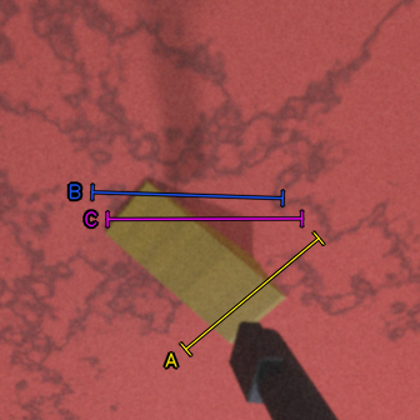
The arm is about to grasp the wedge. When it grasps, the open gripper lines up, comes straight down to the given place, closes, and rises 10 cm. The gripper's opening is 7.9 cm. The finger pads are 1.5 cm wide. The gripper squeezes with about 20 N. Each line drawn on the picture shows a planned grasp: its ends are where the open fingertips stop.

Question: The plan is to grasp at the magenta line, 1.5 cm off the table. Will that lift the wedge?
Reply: No.
